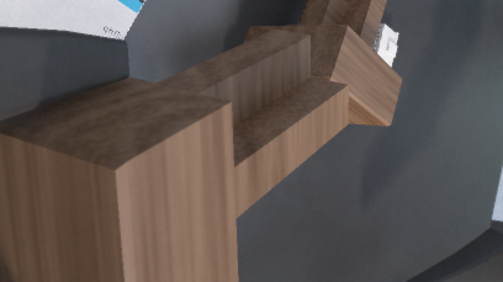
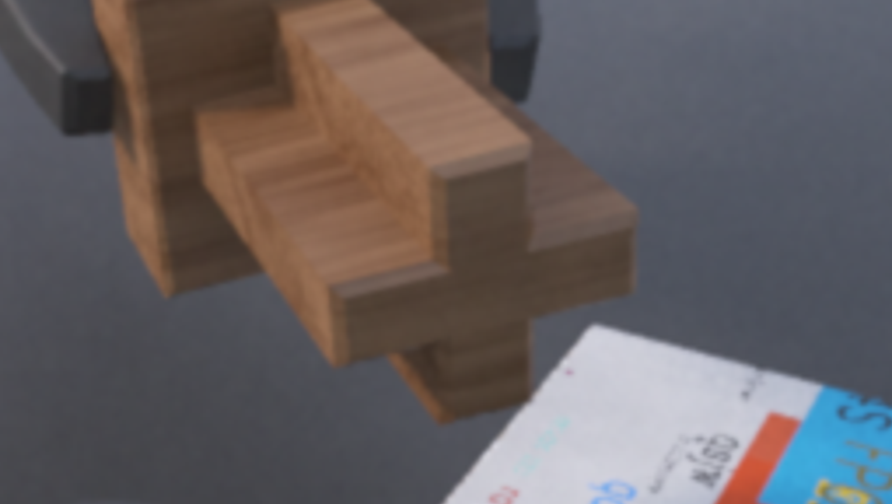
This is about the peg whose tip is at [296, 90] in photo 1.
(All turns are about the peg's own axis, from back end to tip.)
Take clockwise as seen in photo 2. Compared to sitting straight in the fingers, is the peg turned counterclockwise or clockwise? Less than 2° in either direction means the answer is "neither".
Counterclockwise
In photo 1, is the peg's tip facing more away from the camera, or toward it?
Away
